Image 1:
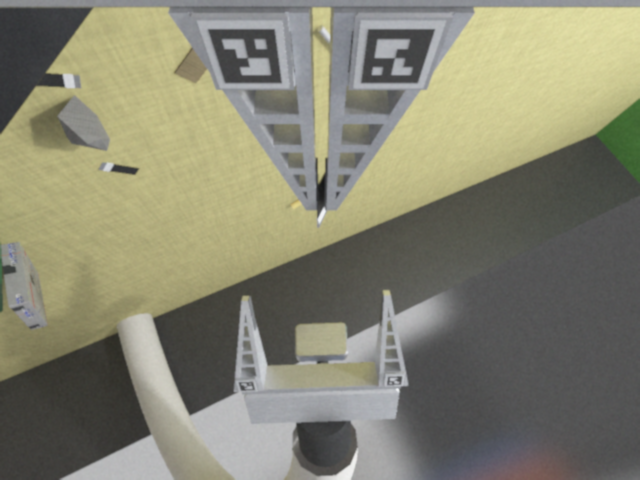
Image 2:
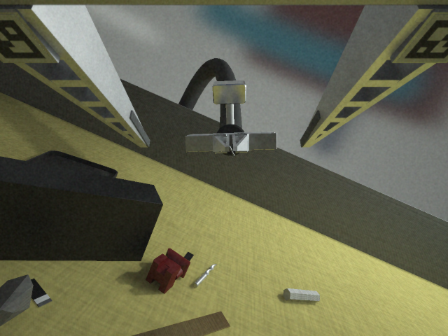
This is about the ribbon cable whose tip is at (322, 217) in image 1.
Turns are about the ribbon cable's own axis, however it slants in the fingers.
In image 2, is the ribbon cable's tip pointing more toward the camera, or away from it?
Toward

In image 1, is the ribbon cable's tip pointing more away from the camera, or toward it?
Away

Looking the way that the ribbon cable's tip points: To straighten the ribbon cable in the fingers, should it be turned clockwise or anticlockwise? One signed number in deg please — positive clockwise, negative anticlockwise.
-23

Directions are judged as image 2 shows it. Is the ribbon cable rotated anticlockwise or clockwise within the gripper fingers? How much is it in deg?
Anticlockwise, 23°

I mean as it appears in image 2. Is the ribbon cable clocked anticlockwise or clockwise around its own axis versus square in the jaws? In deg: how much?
Anticlockwise, 23°
